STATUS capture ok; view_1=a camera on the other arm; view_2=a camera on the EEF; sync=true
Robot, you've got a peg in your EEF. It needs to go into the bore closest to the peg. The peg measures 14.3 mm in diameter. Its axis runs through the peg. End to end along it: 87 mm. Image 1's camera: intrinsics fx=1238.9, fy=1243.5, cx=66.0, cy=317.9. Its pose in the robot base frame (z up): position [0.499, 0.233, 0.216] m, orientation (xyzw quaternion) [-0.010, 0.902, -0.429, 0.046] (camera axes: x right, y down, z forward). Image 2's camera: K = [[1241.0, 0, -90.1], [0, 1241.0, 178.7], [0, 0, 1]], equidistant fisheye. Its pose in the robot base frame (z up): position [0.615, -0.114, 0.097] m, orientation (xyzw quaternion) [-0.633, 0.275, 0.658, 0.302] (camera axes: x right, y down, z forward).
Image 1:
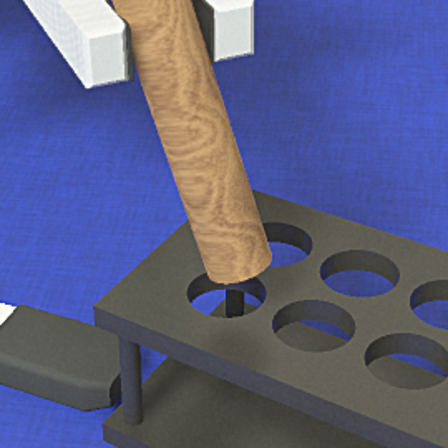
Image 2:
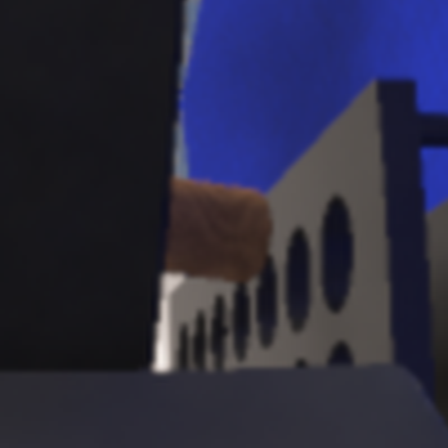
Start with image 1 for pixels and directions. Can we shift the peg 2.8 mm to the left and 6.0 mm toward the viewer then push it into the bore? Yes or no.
No. That move goes the wrong way. Tilt the peg's back end 17.0° to the right and 7.8° toward the viewer, pivoting on its tip. Shift the peg 2.8 mm to the left and 6.0 mm away from the viewer. Then guide it straight in.
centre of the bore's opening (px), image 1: [226, 292]
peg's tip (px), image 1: [239, 265]
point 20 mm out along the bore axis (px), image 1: [227, 219]
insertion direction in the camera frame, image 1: [0.07, 0.78, 0.63]
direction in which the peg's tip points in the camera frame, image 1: [0.34, 0.82, 0.46]
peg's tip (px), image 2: [247, 236]
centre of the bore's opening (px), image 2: [335, 254]
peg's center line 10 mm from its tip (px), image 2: [189, 228]
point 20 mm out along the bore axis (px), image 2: [204, 252]
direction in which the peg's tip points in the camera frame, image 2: [0.96, 0.13, 0.25]
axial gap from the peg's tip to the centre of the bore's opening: 12.3 mm
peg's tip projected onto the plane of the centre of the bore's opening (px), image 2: [324, 237]
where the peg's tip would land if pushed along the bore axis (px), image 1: [239, 309]

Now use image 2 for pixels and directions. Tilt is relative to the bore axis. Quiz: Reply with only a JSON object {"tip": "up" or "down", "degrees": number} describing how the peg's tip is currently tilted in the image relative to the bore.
{"tip": "down", "degrees": 5.8}

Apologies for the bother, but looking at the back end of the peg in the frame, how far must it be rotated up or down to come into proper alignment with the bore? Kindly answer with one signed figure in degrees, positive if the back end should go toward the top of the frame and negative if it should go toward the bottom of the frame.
-5.8°

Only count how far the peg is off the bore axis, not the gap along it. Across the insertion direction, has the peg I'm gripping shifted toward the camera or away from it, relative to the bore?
It has shifted away from the camera.

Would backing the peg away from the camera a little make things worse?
Yes
